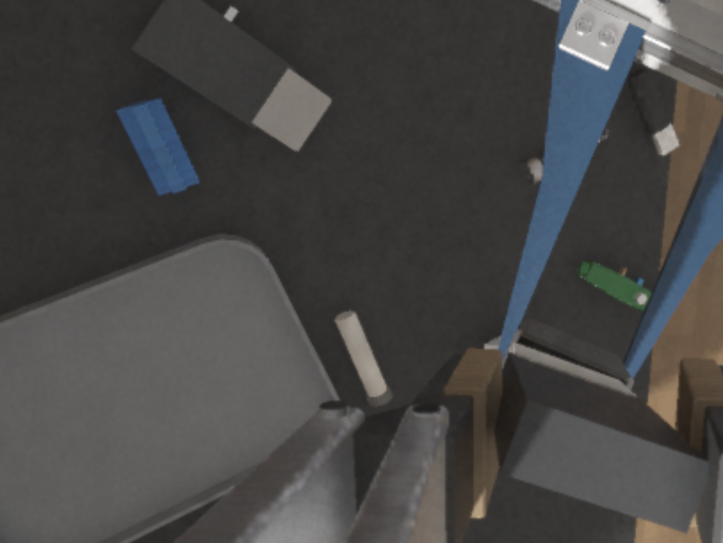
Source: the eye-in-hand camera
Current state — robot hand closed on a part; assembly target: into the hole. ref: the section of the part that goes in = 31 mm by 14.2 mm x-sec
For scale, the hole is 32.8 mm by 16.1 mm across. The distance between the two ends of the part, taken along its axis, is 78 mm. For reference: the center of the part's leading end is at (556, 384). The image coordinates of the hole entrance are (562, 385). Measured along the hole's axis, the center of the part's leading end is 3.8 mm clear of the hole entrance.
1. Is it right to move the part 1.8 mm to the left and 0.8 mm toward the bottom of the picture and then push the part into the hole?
Not yet. That move goes the wrong way. Tilt the part's back end 6° to the left, pivoting on its tip. Turn it 3° clockwise, as seen from its back end. Shift the part 1.8 mm to the right and 0.8 mm toward the bottom of the picture. Then push it straight in.
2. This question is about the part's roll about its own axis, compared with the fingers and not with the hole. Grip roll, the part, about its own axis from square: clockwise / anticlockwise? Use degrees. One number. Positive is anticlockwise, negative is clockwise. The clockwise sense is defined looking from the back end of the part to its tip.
-19
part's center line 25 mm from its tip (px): (568, 404)
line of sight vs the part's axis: 12°
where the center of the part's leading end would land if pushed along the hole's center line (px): (556, 382)
